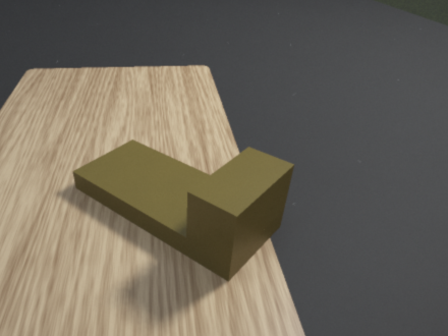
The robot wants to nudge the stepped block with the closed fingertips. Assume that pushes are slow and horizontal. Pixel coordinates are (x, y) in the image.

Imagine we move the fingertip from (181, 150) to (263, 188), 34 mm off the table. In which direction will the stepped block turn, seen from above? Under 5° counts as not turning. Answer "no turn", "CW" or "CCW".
CW
